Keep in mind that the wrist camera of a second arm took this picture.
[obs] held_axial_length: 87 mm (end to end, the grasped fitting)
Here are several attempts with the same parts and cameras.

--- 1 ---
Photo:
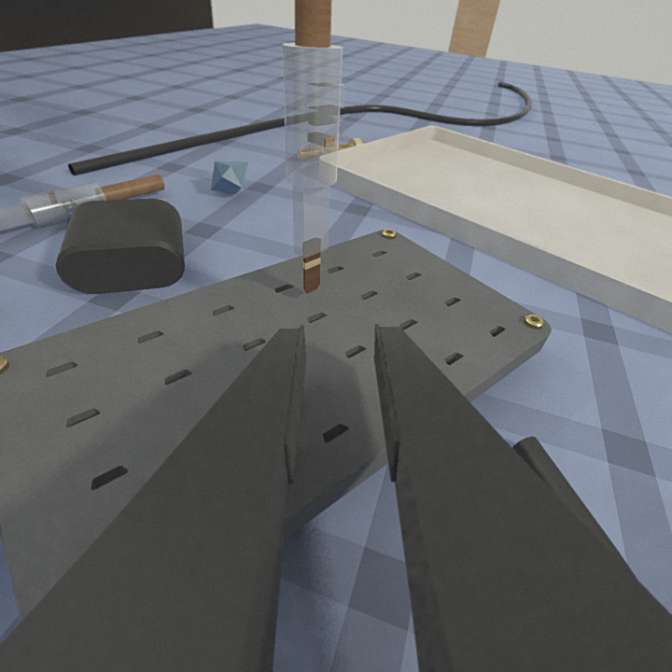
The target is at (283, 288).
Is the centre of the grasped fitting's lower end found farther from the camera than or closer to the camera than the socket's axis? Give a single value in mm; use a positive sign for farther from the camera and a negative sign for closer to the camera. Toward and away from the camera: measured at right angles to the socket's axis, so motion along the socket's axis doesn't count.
-5.4

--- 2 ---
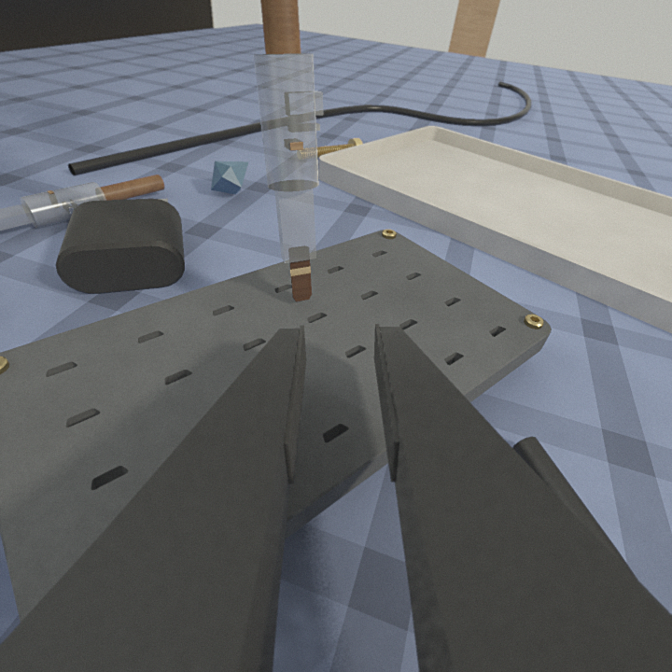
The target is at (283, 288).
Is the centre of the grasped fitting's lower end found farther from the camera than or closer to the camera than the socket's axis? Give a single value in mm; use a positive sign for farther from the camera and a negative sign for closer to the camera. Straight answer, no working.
-7.8

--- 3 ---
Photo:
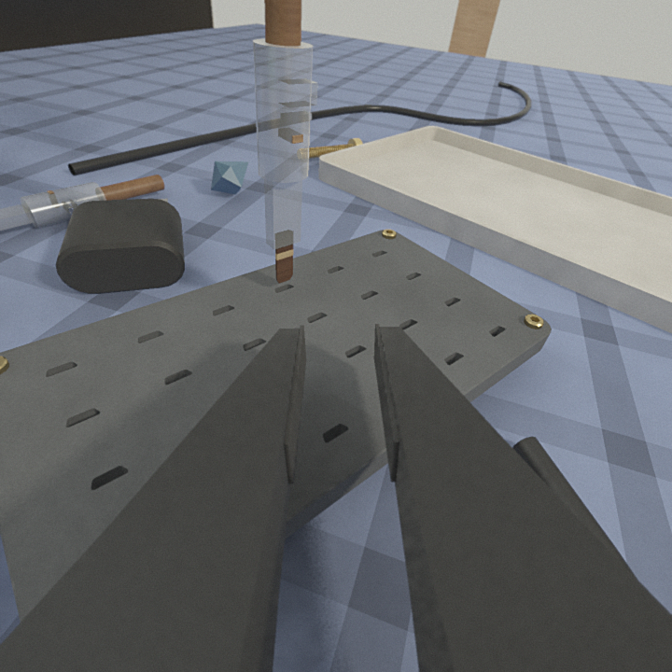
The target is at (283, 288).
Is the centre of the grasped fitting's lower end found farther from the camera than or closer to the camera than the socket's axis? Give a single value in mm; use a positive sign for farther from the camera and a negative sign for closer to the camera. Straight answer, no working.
0.0

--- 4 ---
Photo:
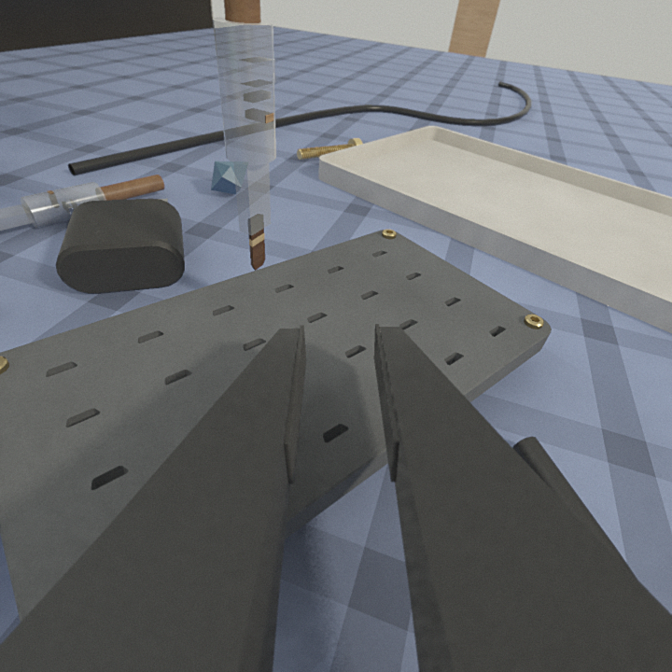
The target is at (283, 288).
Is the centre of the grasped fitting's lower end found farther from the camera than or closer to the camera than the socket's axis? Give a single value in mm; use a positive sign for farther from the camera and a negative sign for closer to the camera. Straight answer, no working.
3.1

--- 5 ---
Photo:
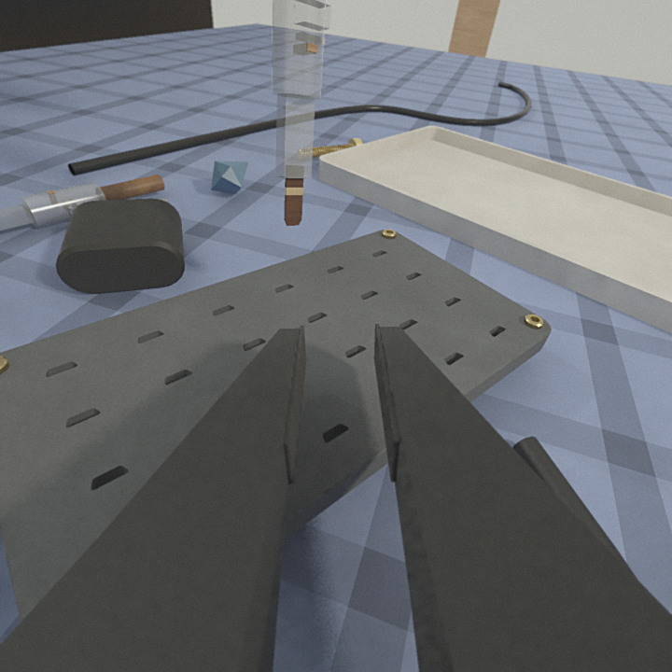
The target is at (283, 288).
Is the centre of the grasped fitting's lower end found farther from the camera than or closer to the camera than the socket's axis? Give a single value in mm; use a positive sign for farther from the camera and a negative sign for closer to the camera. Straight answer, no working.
4.6
